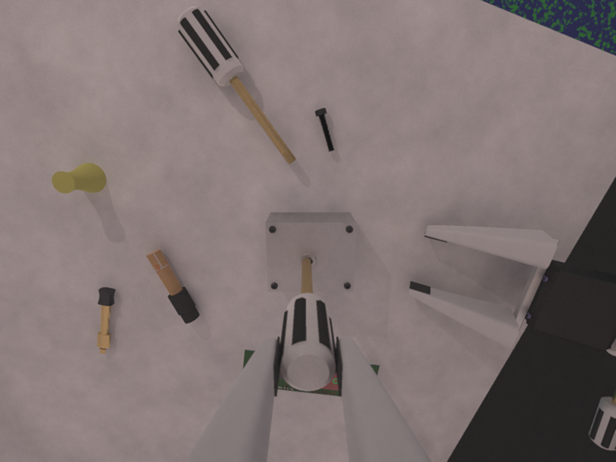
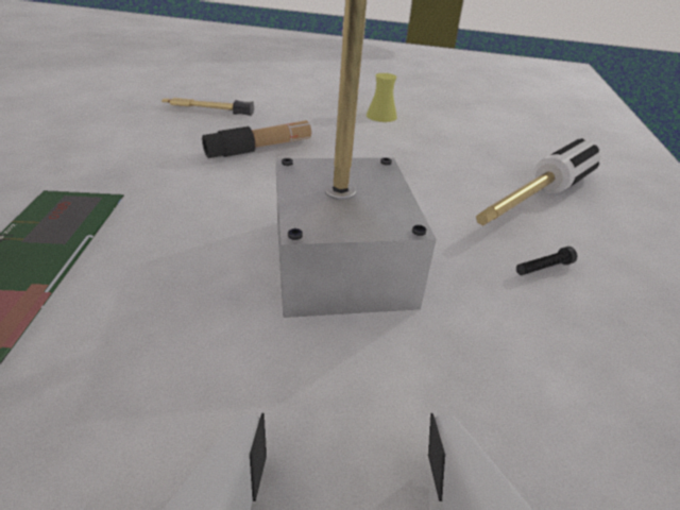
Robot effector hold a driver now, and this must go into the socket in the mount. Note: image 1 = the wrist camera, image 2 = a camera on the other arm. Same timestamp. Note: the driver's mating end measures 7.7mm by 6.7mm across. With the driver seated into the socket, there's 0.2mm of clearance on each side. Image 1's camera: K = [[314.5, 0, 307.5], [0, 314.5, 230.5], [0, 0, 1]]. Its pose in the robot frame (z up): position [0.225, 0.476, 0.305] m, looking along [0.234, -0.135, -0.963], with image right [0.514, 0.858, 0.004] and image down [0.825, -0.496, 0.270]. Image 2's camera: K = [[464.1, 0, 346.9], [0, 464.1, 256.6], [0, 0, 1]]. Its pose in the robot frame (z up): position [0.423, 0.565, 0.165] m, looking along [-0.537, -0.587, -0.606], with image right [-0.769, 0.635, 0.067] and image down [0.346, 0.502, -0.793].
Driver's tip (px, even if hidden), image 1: (306, 261)
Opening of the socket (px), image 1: (308, 261)
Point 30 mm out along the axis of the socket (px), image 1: (308, 276)
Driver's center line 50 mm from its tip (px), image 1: (307, 288)
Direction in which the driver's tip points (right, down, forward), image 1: [-0.01, -0.26, 0.97]
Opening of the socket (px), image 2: (340, 189)
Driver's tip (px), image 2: (340, 185)
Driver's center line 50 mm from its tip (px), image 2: (350, 68)
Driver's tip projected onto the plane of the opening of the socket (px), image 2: (340, 187)
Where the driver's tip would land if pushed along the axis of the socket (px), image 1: (306, 261)
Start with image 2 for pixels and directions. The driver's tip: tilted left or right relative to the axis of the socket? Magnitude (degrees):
Left, 0.8°
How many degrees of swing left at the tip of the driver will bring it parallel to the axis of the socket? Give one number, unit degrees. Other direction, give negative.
-0.8
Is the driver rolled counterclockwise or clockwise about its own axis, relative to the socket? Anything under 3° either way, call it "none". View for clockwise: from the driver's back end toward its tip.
Clockwise
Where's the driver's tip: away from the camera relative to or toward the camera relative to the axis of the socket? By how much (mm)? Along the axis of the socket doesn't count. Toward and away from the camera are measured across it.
Away, 1.4 mm
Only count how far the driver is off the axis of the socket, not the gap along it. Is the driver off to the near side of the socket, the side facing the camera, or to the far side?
far
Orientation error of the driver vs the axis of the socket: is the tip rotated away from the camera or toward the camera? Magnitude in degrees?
Away, 0.2°
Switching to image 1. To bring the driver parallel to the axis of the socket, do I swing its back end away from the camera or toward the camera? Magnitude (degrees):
Away, 0.8°
